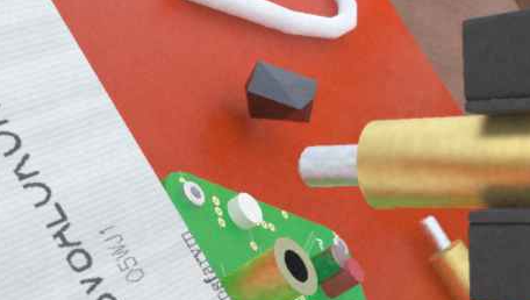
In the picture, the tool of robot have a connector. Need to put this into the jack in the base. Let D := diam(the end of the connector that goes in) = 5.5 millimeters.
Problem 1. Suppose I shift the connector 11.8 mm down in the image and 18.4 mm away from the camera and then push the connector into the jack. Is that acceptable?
Not yet. Swing the connector's tail end 27° up in the image and 11° away from the camera, pivoting on its tip. Then make that move, and slide it straight in.
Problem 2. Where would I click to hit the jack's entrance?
(296, 266)
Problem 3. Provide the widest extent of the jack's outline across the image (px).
37 px
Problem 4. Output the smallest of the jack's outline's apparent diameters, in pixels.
18 px
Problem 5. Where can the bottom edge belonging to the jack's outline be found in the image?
(305, 281)
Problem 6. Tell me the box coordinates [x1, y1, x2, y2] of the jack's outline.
[283, 249, 308, 282]
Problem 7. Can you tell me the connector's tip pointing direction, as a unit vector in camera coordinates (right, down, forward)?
[-0.93, 0.02, 0.37]
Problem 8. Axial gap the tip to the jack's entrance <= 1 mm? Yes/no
no
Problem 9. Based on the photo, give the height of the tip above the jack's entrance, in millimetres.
19.0 mm
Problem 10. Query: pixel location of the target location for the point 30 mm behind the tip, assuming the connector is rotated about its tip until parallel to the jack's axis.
(489, 49)
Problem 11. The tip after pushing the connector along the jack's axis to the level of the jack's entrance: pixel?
(202, 233)
